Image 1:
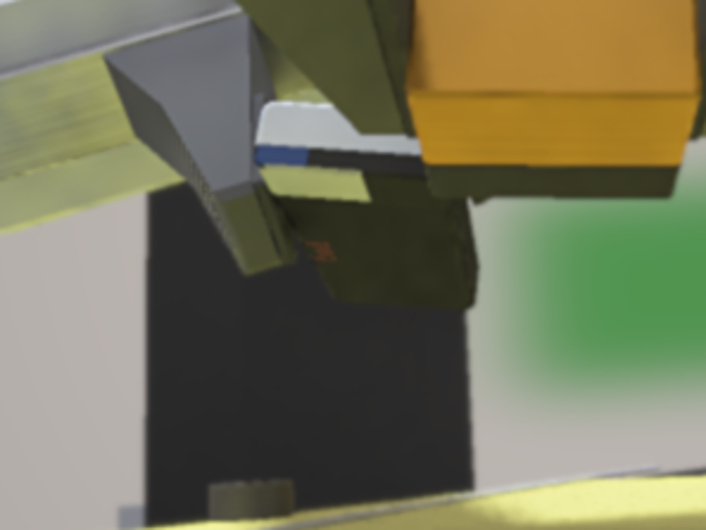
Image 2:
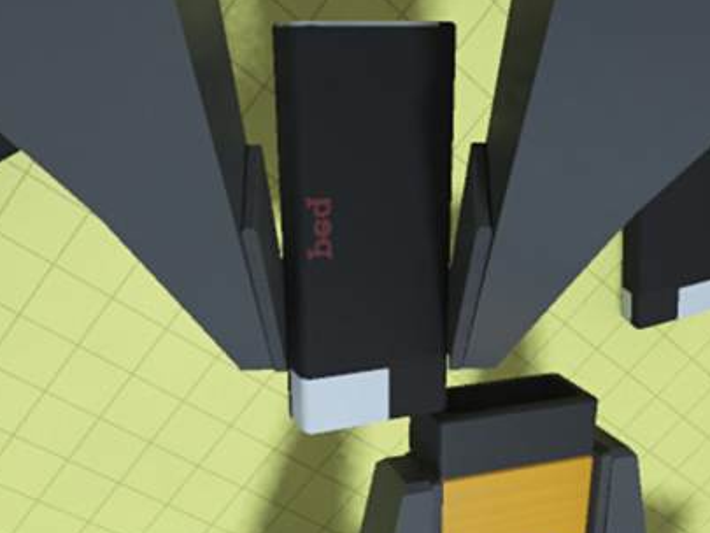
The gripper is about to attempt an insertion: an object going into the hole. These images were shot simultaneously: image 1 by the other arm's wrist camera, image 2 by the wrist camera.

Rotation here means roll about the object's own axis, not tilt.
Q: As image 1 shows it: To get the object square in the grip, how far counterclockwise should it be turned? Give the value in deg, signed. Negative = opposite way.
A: +22.8
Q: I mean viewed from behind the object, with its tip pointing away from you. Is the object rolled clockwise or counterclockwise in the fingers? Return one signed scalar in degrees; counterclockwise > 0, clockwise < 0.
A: +22.8
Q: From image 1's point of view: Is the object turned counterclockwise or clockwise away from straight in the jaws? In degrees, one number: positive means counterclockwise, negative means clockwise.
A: -22.8
